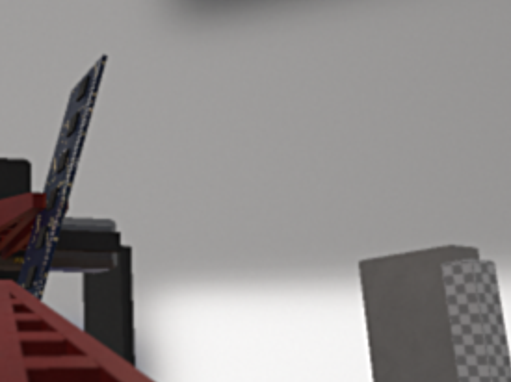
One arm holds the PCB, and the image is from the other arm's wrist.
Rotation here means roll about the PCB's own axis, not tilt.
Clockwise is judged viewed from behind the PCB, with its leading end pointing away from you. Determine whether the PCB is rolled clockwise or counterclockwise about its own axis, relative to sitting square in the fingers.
Counterclockwise
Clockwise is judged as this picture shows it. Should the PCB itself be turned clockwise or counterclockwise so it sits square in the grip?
Counterclockwise
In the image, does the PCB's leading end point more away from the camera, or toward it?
Toward
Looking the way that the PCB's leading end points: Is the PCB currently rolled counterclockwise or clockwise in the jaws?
Counterclockwise
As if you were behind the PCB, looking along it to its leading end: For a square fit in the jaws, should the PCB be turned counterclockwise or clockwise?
Clockwise
